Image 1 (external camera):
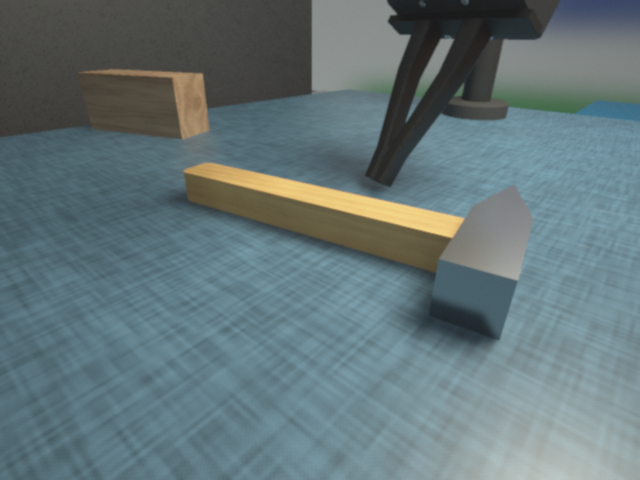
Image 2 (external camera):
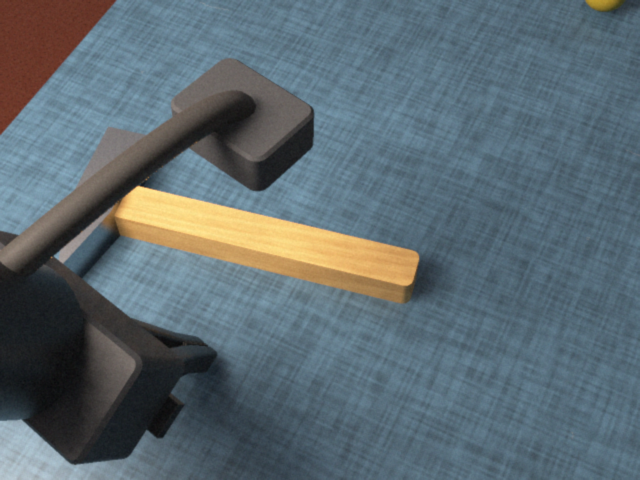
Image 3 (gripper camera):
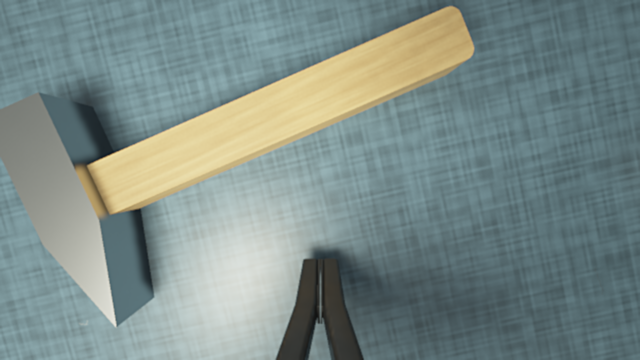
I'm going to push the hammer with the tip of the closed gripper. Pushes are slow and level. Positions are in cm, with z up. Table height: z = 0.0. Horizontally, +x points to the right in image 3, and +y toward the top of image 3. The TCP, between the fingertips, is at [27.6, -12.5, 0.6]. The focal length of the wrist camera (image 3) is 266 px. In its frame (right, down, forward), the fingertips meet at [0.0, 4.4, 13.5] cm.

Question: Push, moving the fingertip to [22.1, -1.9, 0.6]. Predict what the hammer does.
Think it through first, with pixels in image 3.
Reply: The push goes from [320, 267] to [207, 53].
In image 3, it goes mostly up.
The center of mass is at [102, 185]. Projected to the push's height, it's at [113, 184].
The push's line passes right of the center of mass.
Pushing up, right of the center of mass, turns it counterclockwise.
Answer: It slides, and turns counterclockwise by about 40° (seen from above).
